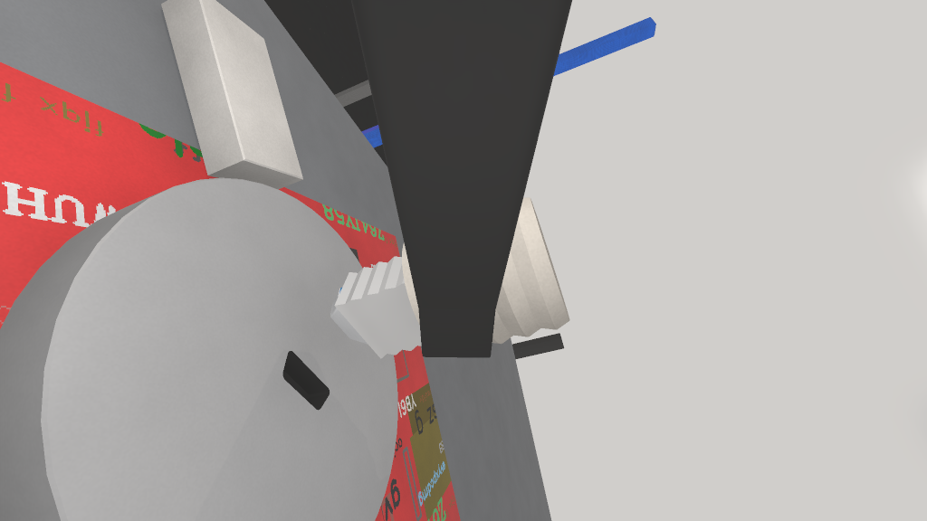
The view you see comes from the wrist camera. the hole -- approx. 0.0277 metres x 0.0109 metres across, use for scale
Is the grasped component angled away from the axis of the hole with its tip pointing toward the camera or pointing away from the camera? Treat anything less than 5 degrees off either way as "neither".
neither

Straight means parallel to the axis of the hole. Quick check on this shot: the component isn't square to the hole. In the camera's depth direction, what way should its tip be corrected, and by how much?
Toward the camera, 3°

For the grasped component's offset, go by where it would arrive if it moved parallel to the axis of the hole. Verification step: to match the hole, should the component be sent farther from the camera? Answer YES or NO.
NO

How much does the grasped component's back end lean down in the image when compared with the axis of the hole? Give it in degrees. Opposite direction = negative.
-1

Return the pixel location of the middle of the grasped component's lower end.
(342, 322)

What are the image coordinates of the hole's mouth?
(306, 382)

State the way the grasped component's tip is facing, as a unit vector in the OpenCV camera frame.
[-0.92, 0.29, 0.26]

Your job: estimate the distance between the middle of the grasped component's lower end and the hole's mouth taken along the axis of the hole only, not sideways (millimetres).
17.5 mm

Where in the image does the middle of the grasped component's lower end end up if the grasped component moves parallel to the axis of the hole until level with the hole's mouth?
(305, 333)

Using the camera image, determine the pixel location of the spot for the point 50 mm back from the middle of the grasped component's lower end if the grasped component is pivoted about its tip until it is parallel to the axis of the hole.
(462, 289)

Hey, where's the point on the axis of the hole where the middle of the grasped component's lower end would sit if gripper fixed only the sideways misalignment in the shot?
(346, 373)
